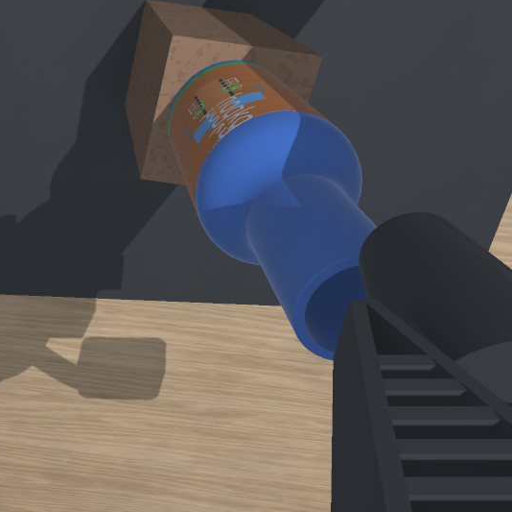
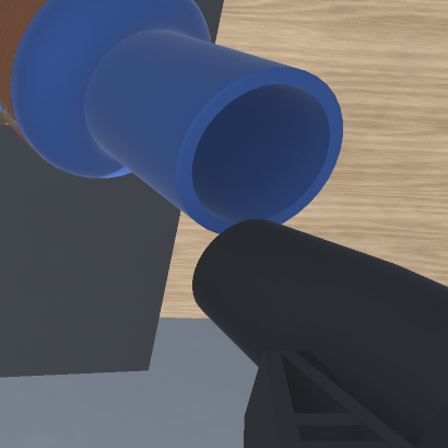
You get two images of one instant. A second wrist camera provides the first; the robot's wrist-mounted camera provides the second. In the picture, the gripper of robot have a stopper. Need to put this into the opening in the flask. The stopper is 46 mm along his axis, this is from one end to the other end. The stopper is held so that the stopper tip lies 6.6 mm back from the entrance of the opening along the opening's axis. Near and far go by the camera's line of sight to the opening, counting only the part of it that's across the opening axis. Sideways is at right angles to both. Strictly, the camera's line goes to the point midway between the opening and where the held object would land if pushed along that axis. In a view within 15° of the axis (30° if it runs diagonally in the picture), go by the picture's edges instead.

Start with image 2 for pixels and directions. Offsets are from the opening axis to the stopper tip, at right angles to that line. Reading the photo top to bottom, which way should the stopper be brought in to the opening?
Toward the top
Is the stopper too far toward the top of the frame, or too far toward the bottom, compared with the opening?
Too far toward the bottom
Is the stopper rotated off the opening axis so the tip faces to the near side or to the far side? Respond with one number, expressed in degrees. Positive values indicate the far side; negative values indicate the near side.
-6.1
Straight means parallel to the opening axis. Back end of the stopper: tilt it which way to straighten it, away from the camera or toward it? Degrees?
Toward the camera, 6.1°
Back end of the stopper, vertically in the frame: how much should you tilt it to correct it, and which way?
4.0°, down
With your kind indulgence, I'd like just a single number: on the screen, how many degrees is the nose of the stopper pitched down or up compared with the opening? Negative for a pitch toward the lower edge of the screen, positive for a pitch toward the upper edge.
-4.0°
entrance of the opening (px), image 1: [359, 310]
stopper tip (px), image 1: [409, 255]
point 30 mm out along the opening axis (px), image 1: [424, 403]
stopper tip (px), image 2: [241, 270]
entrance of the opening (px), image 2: [260, 157]
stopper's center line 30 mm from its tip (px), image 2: [389, 363]
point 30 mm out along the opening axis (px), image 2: [388, 223]
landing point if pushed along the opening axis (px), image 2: [222, 254]
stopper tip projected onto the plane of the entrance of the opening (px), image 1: [394, 240]
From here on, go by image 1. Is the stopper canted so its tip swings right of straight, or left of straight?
Right
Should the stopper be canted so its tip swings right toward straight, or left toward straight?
Left
